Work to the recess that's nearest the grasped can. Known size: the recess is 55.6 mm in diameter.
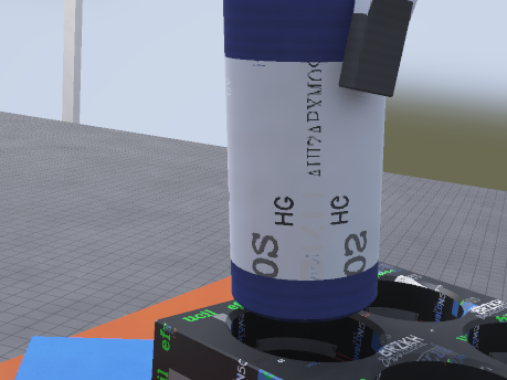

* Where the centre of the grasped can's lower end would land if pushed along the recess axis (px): [301, 319]
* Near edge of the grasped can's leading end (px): [301, 322]
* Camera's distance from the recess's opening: 26.9 cm
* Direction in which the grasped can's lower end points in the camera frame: [-0.01, 0.94, 0.34]

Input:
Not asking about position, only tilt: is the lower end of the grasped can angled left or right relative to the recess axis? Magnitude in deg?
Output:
6° right
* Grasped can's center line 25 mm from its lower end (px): [304, 231]
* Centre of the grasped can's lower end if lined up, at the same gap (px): [309, 303]
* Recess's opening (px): [306, 328]
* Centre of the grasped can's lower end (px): [304, 294]

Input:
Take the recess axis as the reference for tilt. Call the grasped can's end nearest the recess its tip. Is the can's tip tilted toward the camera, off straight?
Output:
No.

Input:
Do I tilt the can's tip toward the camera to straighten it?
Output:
Yes.
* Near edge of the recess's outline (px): [303, 358]
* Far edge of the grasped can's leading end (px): [307, 271]

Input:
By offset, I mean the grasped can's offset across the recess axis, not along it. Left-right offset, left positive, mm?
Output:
2 mm

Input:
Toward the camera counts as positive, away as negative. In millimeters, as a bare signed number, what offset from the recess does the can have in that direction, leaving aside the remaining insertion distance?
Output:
-9

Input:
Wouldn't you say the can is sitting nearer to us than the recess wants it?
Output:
No
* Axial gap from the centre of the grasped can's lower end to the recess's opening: 10 mm
